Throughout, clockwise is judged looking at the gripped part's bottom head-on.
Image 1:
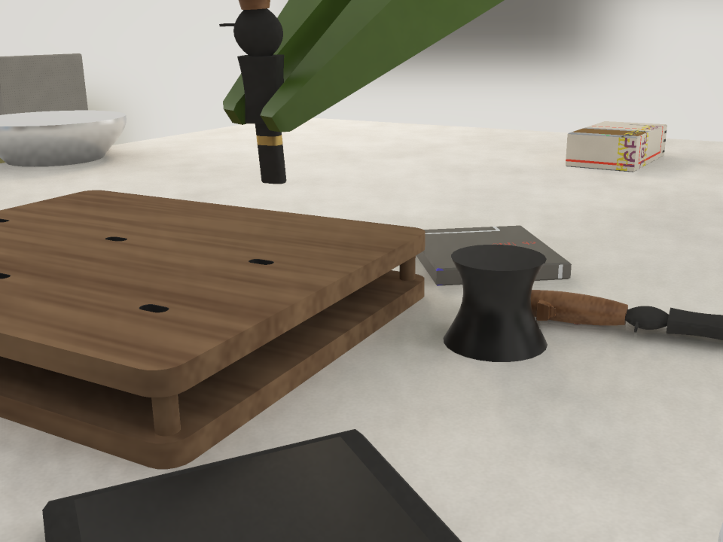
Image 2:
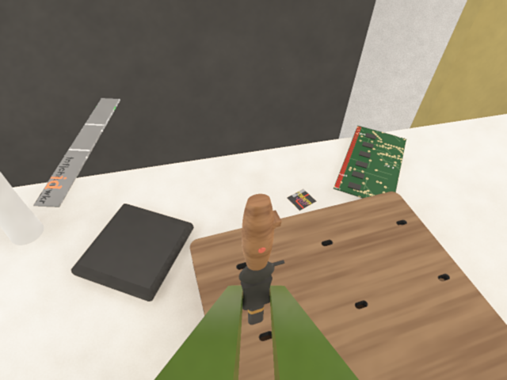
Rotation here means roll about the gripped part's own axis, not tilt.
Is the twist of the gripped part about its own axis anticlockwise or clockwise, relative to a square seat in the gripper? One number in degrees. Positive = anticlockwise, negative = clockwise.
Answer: -19.1
